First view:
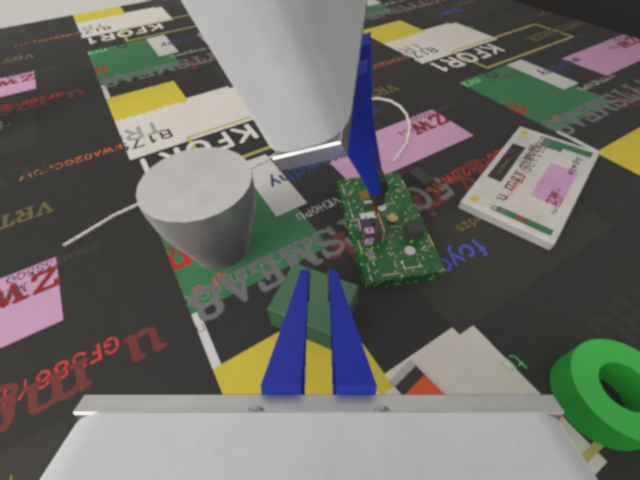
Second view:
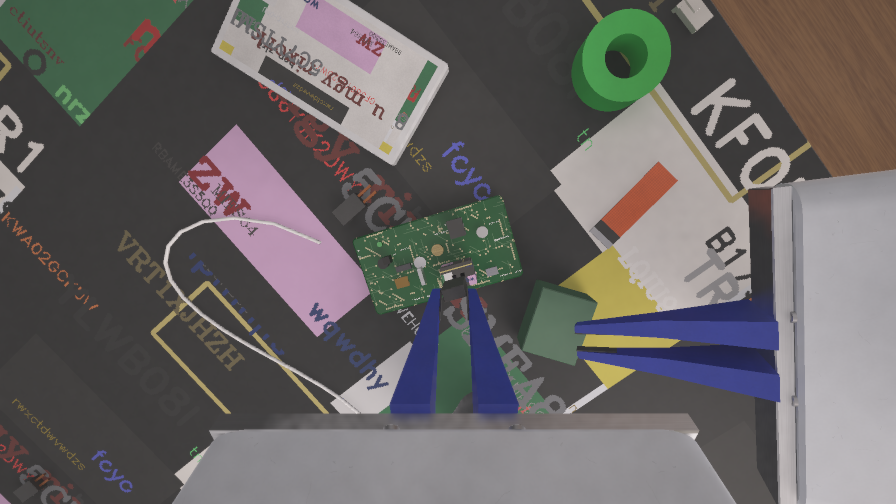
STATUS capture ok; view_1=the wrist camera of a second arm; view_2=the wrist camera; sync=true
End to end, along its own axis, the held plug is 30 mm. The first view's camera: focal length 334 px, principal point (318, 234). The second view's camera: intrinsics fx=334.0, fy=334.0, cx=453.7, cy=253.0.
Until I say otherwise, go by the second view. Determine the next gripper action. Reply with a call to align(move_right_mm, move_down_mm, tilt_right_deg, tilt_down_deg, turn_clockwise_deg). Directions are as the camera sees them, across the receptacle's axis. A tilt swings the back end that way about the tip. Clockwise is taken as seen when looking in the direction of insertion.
align(0.4, 0.1, 0, 0, 0)

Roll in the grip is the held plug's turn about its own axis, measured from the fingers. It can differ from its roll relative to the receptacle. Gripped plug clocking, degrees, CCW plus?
+17°

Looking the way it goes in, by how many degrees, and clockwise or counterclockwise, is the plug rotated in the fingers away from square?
It's rotated 17° counterclockwise away from square.
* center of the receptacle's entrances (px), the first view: (373, 221)
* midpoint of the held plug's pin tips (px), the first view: (374, 212)
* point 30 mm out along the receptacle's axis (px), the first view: (378, 187)
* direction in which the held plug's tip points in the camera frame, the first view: [0.03, 0.64, 0.76]
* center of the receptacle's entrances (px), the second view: (458, 276)
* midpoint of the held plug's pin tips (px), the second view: (456, 279)
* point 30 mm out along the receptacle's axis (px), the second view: (455, 289)
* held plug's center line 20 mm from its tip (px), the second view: (454, 288)
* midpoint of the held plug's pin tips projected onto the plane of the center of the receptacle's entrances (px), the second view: (457, 275)
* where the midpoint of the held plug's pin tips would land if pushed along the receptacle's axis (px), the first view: (373, 220)

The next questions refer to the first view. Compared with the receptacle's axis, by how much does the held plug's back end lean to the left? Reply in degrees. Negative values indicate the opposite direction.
0
